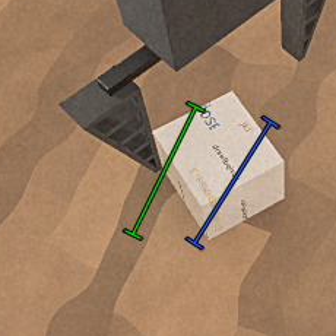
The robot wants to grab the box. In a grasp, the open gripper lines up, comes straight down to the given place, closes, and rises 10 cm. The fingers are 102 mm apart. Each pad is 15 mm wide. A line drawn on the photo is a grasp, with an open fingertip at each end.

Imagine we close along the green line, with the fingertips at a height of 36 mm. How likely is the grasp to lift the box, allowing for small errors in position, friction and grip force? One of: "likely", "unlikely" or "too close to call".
unlikely
